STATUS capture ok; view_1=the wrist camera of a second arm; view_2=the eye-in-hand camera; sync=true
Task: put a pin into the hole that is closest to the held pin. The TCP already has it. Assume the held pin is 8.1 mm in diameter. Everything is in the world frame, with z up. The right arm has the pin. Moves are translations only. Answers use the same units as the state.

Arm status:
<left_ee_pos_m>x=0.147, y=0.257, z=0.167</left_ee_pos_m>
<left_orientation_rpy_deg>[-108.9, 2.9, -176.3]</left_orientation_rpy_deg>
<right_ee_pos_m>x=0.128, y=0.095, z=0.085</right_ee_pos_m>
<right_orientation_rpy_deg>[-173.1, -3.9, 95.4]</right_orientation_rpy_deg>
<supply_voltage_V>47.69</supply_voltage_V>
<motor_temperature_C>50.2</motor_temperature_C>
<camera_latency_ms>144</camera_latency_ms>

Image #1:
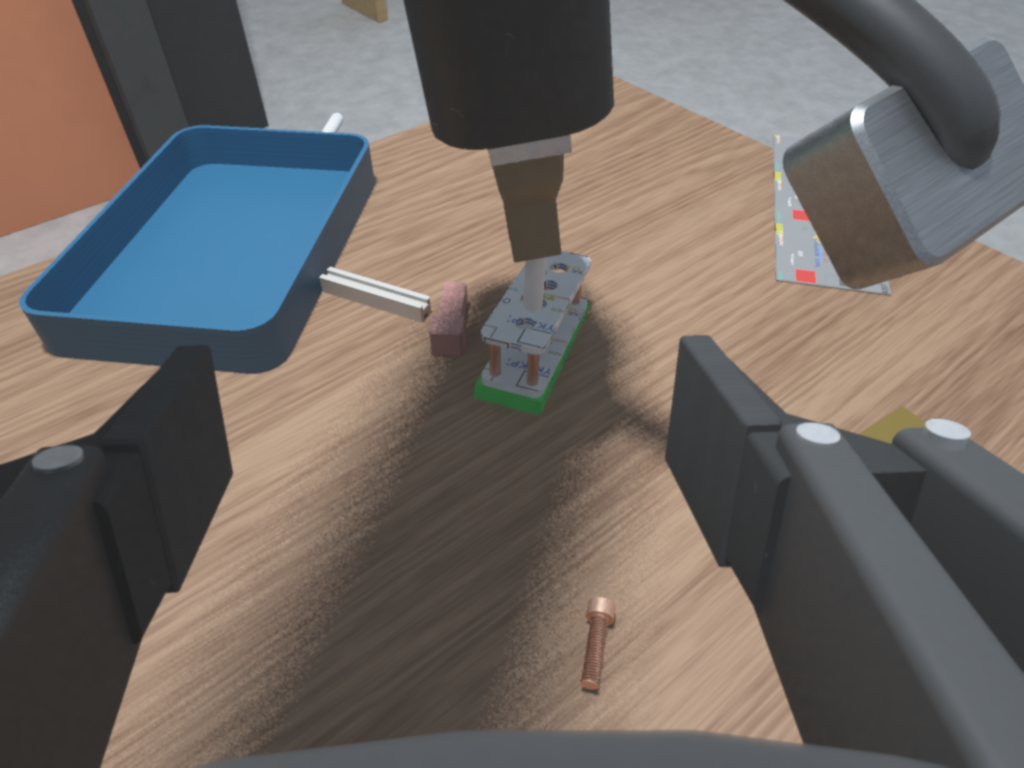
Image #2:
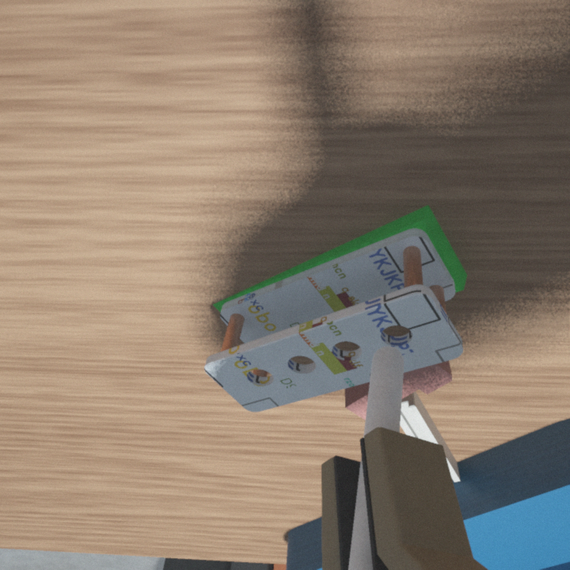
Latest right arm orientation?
[-173.1, -3.9, 95.4]
